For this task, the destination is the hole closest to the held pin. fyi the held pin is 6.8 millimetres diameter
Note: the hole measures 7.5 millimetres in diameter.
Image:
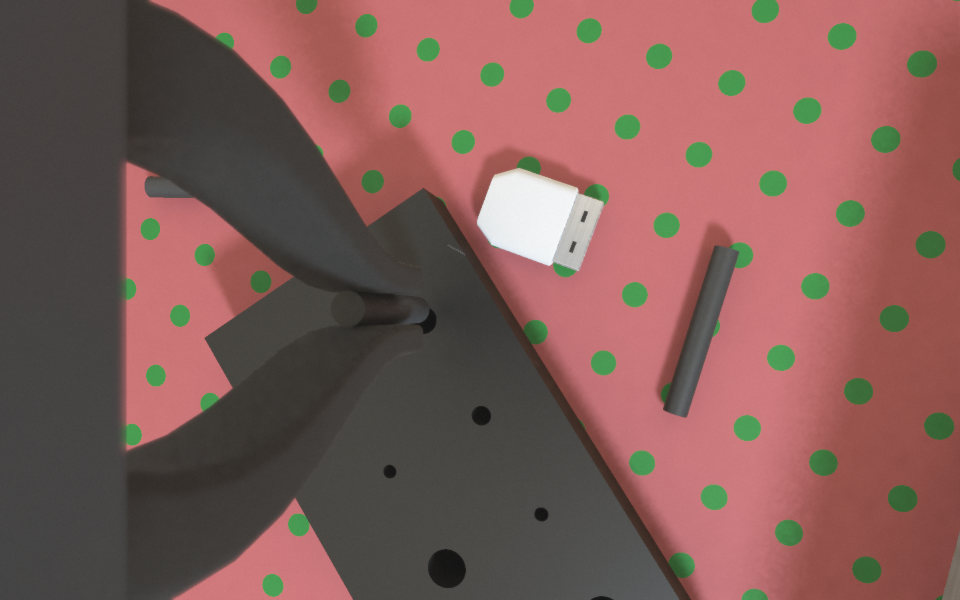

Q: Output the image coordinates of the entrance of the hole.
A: [423, 320]
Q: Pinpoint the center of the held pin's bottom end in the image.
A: [416, 309]
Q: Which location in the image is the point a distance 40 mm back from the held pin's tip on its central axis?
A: [361, 308]
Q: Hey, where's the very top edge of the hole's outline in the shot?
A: [423, 306]
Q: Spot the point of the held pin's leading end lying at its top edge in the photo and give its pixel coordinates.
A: [416, 296]
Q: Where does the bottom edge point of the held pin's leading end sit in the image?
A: [416, 323]
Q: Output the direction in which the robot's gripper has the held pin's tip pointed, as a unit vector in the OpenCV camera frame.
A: [0.19, 0.00, 0.98]
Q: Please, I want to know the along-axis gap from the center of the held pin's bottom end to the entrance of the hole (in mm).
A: 11.4 mm
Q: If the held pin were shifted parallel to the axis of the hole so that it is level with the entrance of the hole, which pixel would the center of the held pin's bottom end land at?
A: [427, 309]
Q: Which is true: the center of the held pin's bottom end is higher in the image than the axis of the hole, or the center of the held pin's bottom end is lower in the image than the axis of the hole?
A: higher
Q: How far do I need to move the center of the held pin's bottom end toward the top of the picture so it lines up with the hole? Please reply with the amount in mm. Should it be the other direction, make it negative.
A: -2.8
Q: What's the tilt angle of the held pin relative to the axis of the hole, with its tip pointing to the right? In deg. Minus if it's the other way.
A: 0
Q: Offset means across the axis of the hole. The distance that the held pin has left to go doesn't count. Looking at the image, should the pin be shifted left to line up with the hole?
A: Yes
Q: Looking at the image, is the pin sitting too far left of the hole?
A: No
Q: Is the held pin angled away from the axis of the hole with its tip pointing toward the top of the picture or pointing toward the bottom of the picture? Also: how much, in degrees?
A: 0°
